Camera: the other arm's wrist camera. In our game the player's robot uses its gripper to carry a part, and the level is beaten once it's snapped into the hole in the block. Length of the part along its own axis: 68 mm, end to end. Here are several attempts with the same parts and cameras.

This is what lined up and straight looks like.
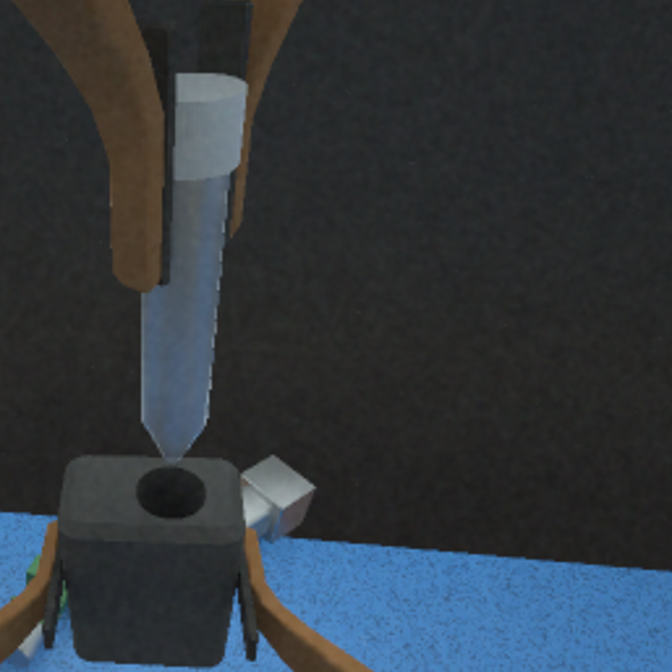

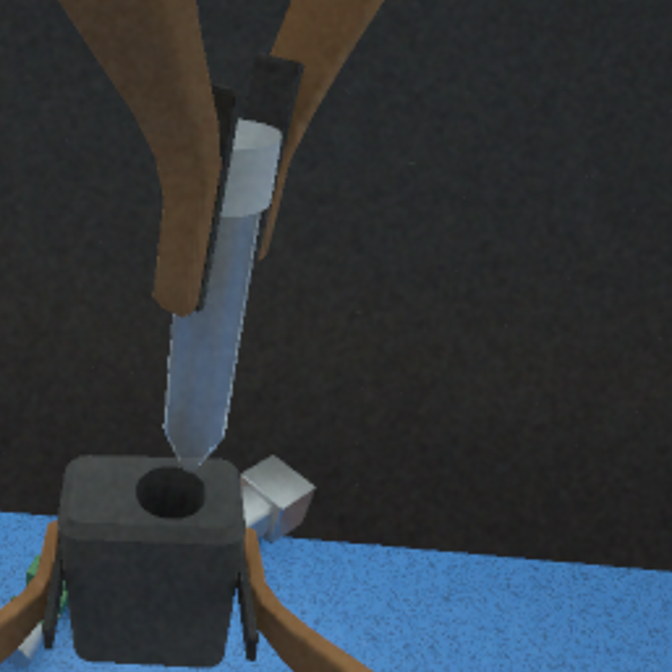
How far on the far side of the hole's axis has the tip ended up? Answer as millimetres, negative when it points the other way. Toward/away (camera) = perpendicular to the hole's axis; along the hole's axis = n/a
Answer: 5

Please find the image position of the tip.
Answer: [189, 467]

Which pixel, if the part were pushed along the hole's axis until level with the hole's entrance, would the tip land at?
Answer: [189, 474]

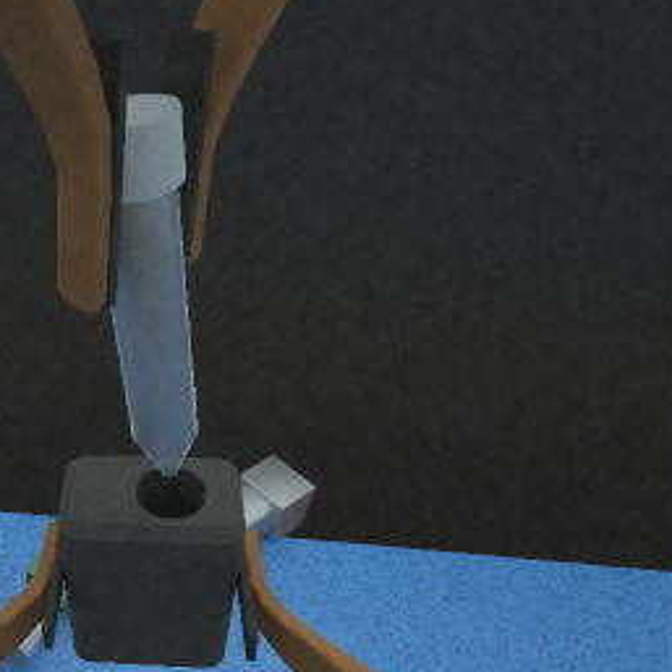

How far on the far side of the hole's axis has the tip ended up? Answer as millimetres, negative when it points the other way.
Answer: -2

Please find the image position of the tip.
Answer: [169, 471]

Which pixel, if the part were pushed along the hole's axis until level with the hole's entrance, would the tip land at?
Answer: [168, 498]

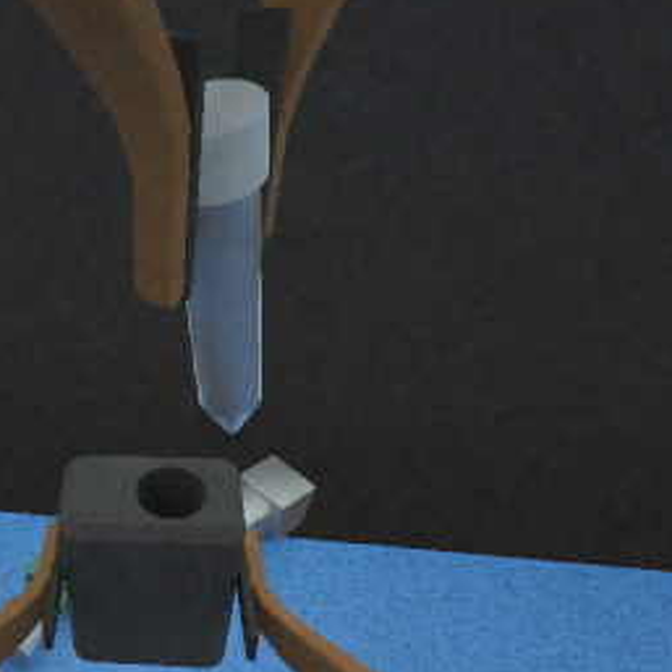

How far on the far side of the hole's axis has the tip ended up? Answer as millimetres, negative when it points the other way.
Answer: 11

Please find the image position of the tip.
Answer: [232, 426]

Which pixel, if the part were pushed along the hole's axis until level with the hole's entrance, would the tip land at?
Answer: [227, 461]

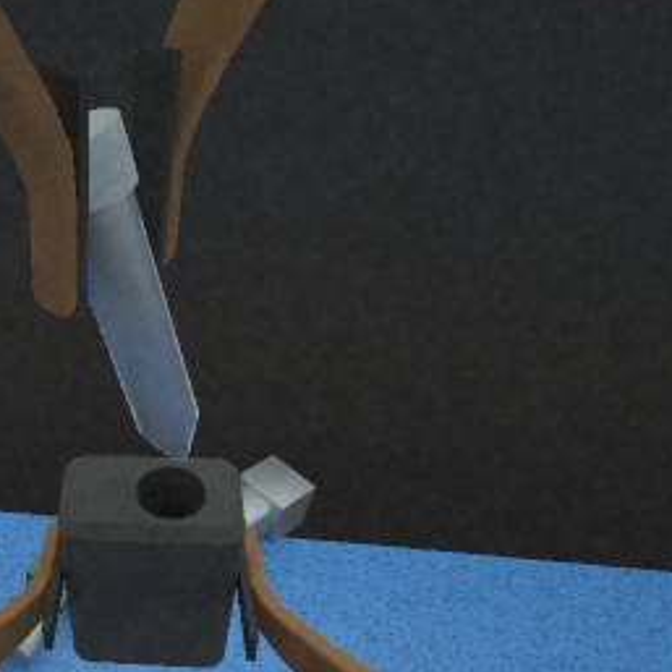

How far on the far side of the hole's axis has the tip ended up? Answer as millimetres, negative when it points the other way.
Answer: 4

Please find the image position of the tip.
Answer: [180, 457]

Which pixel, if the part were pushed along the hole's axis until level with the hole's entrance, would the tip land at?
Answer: [179, 479]

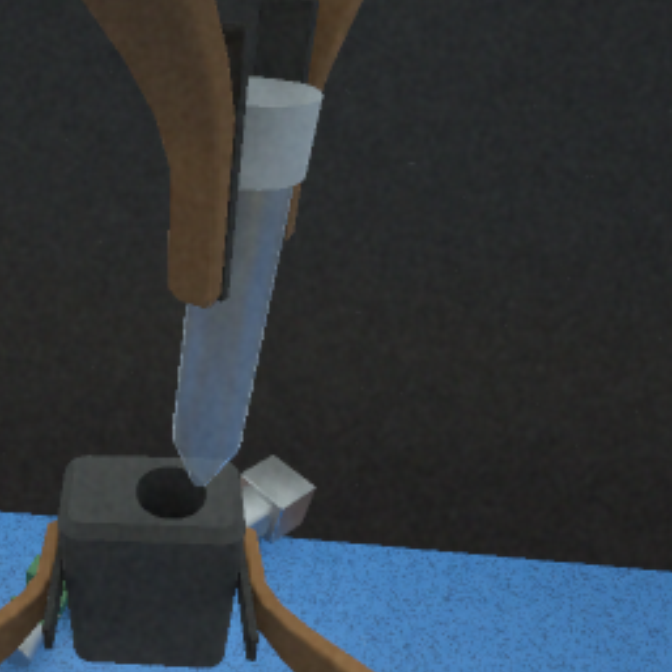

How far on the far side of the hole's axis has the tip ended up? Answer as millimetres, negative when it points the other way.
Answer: -6

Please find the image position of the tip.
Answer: [199, 481]

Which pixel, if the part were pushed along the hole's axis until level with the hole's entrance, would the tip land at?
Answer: [196, 517]

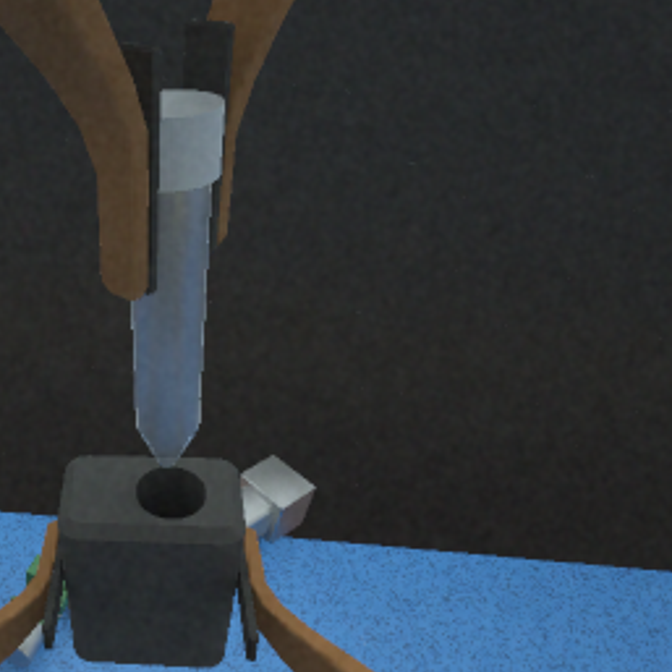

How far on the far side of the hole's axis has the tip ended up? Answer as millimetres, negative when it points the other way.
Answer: 1

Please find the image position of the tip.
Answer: [167, 463]

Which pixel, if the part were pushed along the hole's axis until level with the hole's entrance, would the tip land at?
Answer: [166, 487]

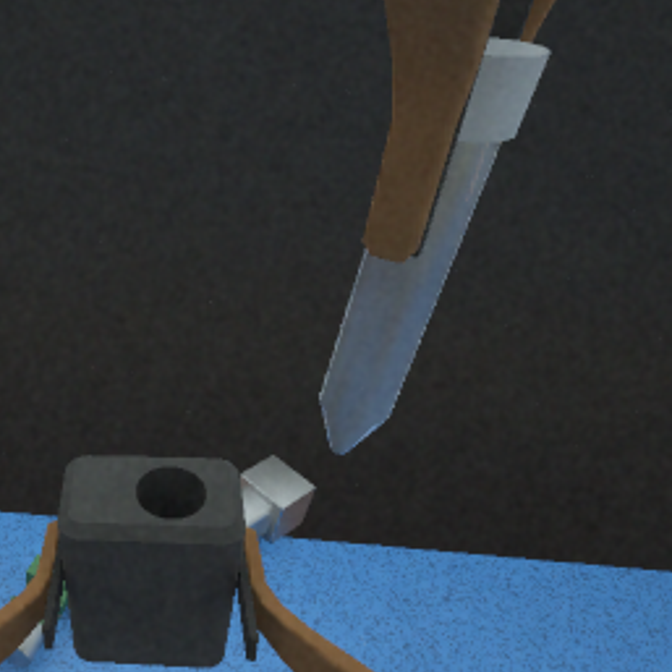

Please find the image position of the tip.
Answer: [338, 448]

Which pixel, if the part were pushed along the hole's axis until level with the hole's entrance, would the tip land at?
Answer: [325, 495]
